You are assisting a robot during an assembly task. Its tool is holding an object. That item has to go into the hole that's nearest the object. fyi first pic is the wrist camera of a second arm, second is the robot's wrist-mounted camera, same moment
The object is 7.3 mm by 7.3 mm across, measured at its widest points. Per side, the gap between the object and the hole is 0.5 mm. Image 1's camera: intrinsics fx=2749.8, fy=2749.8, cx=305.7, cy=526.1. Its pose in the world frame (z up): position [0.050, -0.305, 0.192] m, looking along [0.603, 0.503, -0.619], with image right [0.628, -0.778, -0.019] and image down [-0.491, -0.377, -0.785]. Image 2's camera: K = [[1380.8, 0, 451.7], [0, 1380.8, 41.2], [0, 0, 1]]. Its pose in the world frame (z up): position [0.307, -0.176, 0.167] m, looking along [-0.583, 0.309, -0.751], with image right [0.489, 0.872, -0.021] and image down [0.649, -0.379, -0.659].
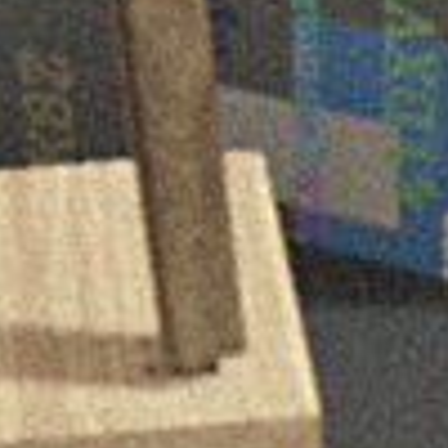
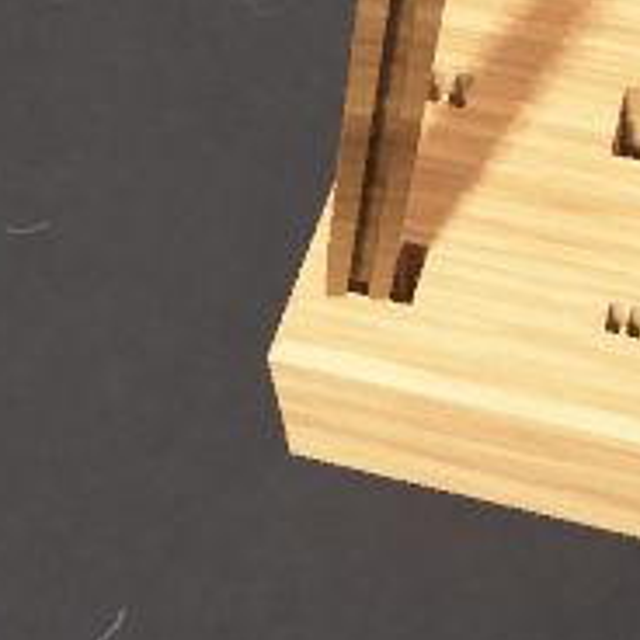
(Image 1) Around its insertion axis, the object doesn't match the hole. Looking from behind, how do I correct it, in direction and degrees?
Clockwise by 15.2°
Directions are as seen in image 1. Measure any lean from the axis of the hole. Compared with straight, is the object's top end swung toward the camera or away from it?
The top end is swung away from the camera.
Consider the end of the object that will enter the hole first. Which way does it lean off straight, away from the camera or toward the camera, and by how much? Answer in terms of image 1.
Toward the camera, 8.0°
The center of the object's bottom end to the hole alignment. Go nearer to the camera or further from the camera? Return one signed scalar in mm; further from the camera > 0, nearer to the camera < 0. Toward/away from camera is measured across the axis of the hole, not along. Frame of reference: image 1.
2.5
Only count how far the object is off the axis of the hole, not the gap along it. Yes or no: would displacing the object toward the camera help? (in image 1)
No
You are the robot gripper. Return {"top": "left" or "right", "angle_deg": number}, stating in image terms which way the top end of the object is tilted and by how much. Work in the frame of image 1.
{"top": "left", "angle_deg": 4.3}
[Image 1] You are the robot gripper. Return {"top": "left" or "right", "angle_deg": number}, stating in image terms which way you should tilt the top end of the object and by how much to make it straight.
{"top": "right", "angle_deg": 4.3}
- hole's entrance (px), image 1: [177, 353]
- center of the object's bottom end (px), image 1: [204, 349]
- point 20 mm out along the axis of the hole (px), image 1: [168, 189]
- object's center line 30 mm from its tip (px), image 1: [167, 78]
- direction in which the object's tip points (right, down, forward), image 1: [0.10, 0.86, 0.50]
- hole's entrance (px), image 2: [386, 268]
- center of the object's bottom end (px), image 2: [357, 272]
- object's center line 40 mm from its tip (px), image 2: [393, 41]
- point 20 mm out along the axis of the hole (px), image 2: [376, 168]
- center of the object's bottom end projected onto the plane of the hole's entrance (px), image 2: [359, 282]
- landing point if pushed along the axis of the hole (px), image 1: [204, 365]
